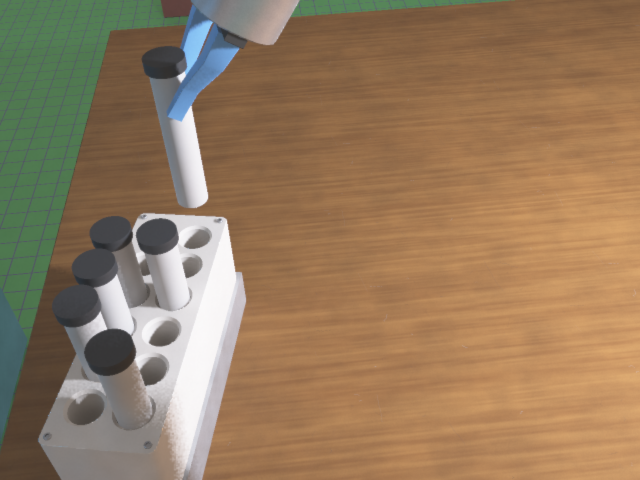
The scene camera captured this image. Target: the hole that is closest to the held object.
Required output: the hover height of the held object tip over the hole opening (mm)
43
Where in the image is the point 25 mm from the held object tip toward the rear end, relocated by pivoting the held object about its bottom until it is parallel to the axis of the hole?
(187, 172)
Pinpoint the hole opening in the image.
(194, 237)
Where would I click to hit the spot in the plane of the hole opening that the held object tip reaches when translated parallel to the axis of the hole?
(201, 241)
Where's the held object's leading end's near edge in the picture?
(194, 207)
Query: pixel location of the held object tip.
(192, 199)
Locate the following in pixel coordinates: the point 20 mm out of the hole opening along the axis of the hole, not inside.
(190, 217)
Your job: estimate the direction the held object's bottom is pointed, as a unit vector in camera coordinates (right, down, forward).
[0.03, 0.72, 0.69]
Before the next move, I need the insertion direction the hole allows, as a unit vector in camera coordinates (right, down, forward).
[0.03, 0.72, 0.69]
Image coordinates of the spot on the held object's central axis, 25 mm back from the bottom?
(187, 172)
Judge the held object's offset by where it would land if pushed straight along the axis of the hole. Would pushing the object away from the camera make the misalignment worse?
No
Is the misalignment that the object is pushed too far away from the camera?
No
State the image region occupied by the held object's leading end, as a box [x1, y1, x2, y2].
[179, 190, 206, 208]
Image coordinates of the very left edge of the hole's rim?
(180, 240)
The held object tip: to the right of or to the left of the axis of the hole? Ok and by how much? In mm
5 mm right
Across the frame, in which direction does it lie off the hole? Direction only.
right
